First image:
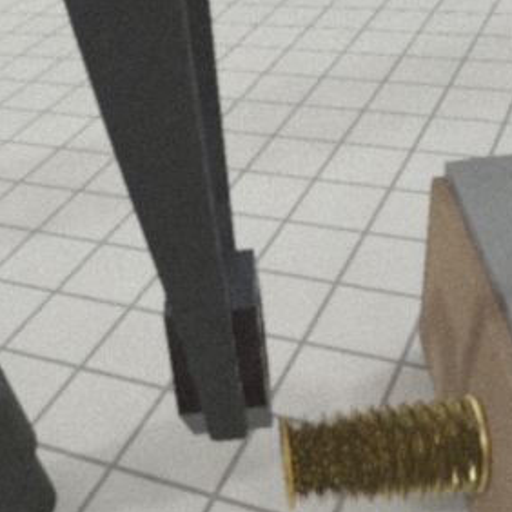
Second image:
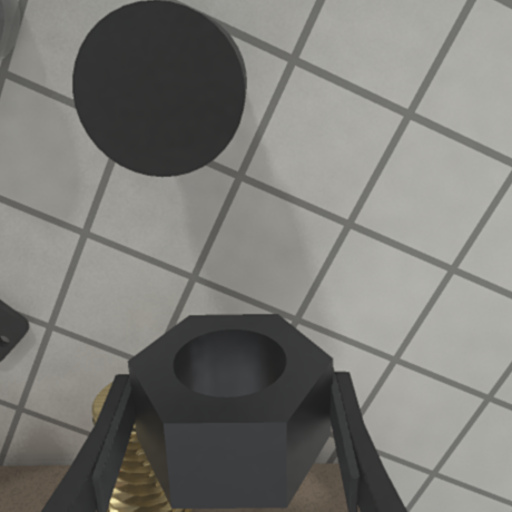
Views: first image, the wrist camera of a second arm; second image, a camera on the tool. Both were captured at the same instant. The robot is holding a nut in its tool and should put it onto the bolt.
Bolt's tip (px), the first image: (283, 462)
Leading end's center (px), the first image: (264, 341)
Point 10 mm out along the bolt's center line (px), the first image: (241, 466)
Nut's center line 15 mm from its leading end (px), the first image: (203, 347)
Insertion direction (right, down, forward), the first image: [0.99, -0.10, -0.04]
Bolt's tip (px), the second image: (137, 398)
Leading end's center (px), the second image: (233, 436)
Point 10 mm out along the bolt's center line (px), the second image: (133, 365)
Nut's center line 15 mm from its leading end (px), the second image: (230, 380)
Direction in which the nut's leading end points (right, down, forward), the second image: [0.03, 0.95, 0.32]
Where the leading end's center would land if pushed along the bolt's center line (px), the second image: (233, 442)
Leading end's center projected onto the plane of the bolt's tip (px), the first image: (271, 340)
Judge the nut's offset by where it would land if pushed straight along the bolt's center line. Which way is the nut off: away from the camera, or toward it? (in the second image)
toward
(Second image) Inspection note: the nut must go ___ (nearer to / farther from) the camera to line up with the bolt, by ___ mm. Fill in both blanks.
Farther from, 20.4 mm
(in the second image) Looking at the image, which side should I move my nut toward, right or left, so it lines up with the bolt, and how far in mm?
Left, 22.2 mm
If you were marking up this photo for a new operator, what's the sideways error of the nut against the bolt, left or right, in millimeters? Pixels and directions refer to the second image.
Right, 22.2 mm
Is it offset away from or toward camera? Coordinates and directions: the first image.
Away
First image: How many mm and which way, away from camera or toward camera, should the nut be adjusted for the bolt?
6.8 mm toward the camera.
